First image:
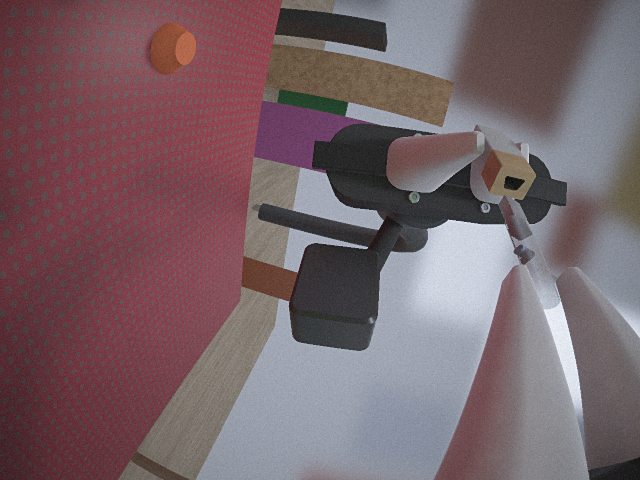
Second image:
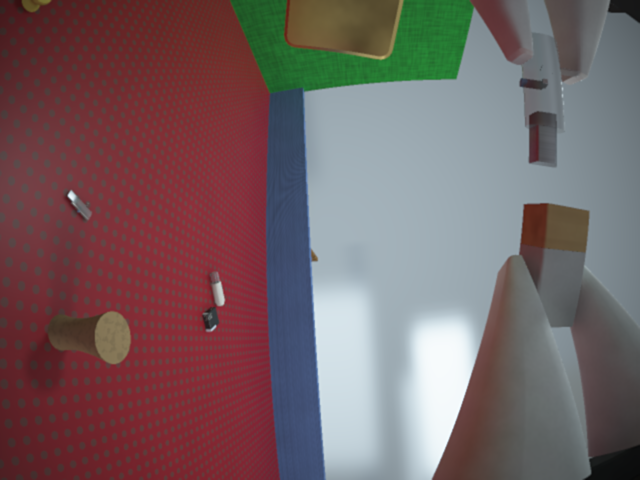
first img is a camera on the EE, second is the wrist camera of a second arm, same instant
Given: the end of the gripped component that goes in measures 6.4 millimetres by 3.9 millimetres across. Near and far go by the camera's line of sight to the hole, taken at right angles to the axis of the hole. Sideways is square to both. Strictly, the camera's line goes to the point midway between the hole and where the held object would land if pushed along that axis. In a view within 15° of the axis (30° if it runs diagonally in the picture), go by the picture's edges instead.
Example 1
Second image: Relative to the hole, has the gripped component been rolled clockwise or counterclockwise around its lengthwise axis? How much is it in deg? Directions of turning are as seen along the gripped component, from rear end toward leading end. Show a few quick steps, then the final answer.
Across its leading end, its midline runs from (530, 162) to (558, 166)
Matched to the hole, that would run from (532, 161) to (556, 167)
So it's rolled about 20° clockwise
Answer: Clockwise, 20 degrees

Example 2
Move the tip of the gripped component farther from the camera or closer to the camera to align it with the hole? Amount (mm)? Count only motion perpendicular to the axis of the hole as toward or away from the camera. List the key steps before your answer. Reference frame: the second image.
The second image: leading end at (544, 164), hole at (556, 207)
The first image: leading end at (507, 203), hole at (513, 183)
Let g be the gap along the axis, d the offset away from the second image's camera, and s the offset to the right in the second image
s ≈ -3.0 mm
In the second image it looks 8.4 mm out along the axis: 1.0 g - 0.08 d = 8.4
In the first image it looks -3.8 mm across the axis (right is positive): 1.0 d + 0.05 s = -3.8
Solving: g = 8.1 mm, d = -3.6 mm
Answer: Farther, 3.6 mm

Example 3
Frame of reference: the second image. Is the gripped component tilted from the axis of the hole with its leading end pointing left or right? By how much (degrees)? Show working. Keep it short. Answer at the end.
Leading end at (544, 164)
20 mm back along its center line: (541, 74)
If it were straight, that would be at (539, 74)
The difference has a component of 2.3 px right
At about 4.37 px/mm, that's 2.3 / 4.37 = 0.5 mm
Its rear end leans asin(0.5 / 20) = 1° that way, so its leading end points left
Answer: Left, 1 degree

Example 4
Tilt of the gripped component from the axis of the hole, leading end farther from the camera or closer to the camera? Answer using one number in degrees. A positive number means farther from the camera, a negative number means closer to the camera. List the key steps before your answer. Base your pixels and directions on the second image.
Leading end at (544, 164)
20 mm back along its center line: (541, 74)
If it were straight, that would be at (539, 74)
The difference has a component of 0.3 px closer to the camera
At about 2.08 px/mm, that's 0.3 / 2.08 = 0.1 mm
Its rear end leans asin(0.1 / 20) = 0° that way
Answer: 0
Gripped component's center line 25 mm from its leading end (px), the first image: (541, 285)
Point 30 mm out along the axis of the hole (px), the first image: (554, 270)
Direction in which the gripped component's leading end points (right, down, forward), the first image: [0.06, -0.76, 0.65]
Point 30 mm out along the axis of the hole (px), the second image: (552, 74)
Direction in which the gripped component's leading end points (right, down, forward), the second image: [-0.09, 0.99, 0.12]
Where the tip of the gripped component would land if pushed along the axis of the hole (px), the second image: (543, 204)
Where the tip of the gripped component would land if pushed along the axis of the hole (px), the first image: (498, 184)
